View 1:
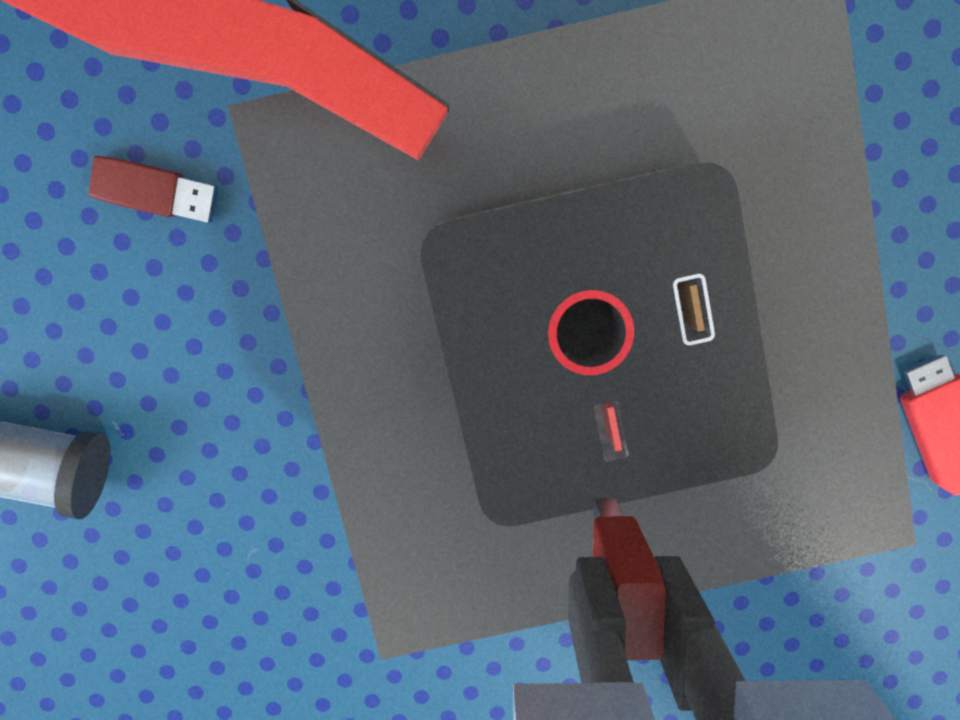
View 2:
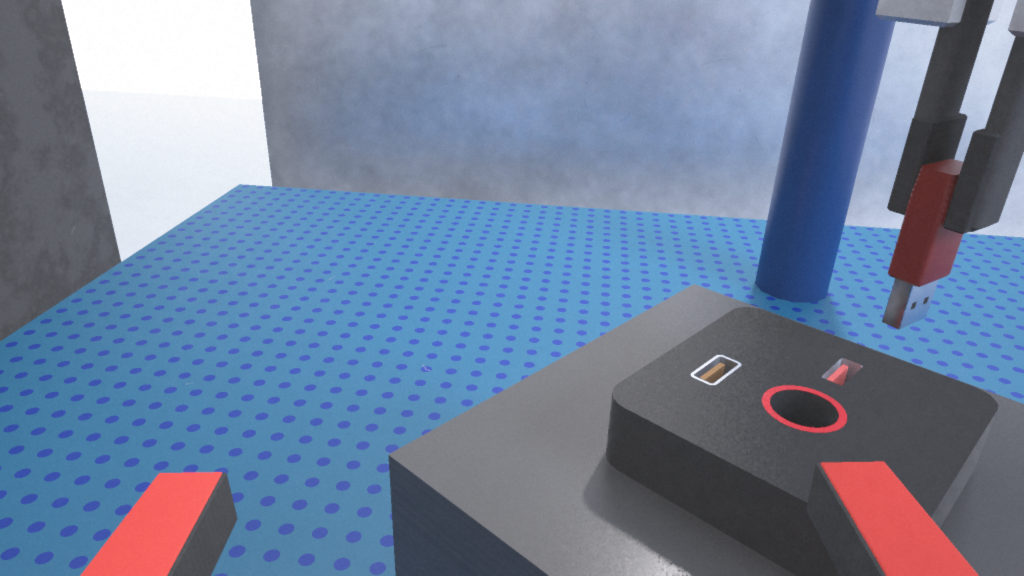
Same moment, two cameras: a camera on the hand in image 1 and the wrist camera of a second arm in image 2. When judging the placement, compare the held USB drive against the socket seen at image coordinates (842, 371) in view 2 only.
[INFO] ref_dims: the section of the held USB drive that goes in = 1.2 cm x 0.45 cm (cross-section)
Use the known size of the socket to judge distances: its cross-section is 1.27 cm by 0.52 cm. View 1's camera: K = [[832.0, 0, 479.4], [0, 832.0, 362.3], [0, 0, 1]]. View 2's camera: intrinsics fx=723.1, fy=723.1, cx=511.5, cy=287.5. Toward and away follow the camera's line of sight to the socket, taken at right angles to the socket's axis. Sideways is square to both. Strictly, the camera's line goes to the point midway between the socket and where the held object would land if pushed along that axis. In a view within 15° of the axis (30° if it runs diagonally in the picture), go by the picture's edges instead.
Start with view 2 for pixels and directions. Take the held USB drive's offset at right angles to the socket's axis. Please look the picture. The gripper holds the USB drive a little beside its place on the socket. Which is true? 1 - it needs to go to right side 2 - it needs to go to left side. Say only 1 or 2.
2
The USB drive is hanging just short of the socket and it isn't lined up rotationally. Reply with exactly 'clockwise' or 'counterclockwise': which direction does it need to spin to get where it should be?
counterclockwise
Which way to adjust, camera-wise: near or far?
Near.
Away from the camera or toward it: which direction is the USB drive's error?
Away from the camera.
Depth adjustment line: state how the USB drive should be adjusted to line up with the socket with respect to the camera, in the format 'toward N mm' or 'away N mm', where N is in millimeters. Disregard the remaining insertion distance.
toward 13.8 mm
